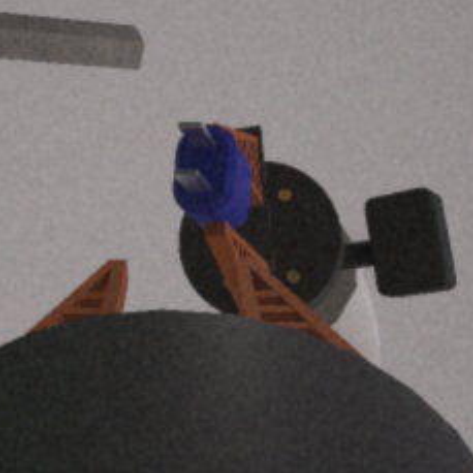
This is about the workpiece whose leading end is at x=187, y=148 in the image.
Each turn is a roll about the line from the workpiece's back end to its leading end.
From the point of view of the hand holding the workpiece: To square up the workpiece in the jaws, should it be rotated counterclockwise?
No
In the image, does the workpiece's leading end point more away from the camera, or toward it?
Toward
